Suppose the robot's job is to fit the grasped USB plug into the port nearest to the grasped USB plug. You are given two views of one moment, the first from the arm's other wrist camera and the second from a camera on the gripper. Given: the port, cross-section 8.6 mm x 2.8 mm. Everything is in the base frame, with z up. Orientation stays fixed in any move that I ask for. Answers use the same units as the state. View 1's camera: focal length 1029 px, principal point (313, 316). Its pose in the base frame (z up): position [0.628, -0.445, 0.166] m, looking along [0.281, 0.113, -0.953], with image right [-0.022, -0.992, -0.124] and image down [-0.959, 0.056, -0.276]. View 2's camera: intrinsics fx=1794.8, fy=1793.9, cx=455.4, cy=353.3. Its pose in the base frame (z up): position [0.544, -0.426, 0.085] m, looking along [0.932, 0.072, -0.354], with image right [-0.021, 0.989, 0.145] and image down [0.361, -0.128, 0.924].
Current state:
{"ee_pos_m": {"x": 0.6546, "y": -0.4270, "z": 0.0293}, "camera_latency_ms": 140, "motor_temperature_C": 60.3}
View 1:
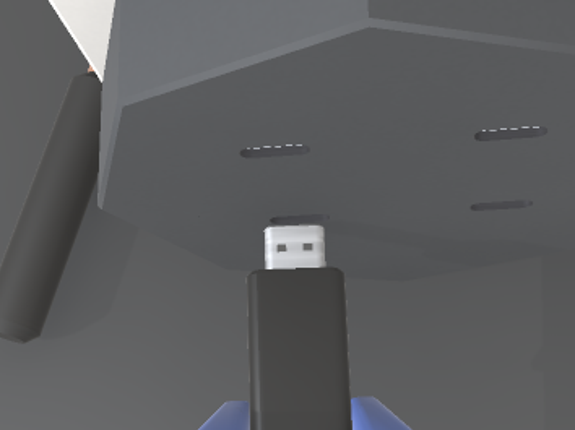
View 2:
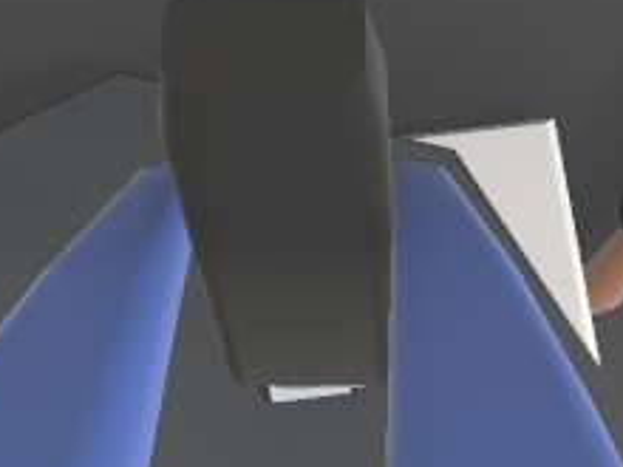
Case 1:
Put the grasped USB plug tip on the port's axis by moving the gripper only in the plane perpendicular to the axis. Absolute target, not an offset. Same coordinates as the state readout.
{"x": 0.6546, "y": -0.4279, "z": 0.0293}
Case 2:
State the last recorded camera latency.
140 ms
